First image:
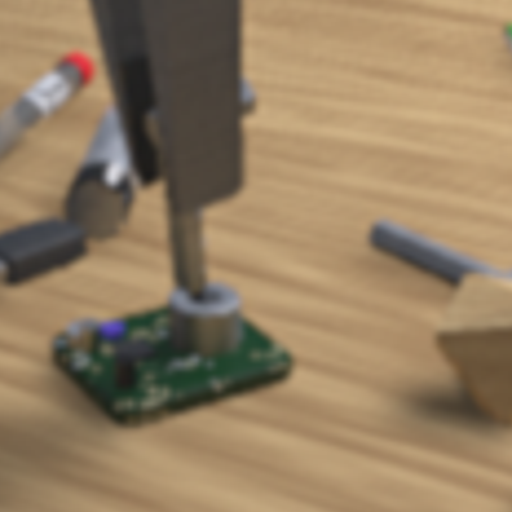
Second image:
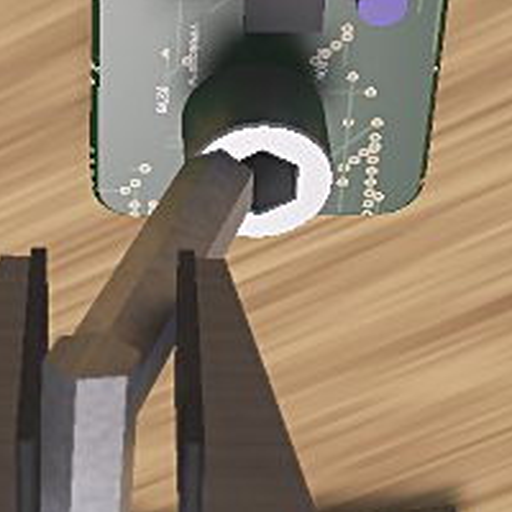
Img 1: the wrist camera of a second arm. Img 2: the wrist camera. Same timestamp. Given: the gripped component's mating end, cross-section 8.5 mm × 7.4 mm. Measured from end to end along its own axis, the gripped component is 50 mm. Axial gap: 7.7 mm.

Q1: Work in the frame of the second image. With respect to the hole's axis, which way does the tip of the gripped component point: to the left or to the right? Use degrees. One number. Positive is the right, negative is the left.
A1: 16
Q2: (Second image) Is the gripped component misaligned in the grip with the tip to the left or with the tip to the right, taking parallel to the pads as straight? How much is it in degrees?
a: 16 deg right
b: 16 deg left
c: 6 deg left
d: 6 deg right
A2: a
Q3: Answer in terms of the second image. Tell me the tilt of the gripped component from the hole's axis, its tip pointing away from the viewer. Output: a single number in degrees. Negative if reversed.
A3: 17
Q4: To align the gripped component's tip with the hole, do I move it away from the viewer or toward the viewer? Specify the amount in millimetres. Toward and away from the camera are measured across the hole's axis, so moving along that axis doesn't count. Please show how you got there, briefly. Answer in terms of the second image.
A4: The second image: tip at (219, 182), hole at (260, 182)
The first image: tip at (190, 281), hole at (204, 296)
Let g be the gap along the axis, d the offset away from the second image's camera, and s the offset to the right in the second image
s ≈ -4.4 mm
In the second image it looks -0.6 mm out along the axis: 0.64 g + 0.76 d + 0.01 s = -0.6
In the first image it looks -3.0 mm across the axis (right is positive): 0.79 d - 0.62 s = -3.0
Solving: g = 7.7 mm, d = -7.3 mm
Answer: 7.3 mm away
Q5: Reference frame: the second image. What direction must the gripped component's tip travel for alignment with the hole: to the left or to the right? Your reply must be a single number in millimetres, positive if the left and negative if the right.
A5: -4.4
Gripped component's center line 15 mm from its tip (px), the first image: (186, 235)
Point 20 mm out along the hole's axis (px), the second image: (275, 307)
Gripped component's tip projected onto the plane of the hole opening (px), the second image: (215, 136)
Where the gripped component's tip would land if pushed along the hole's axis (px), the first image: (190, 312)
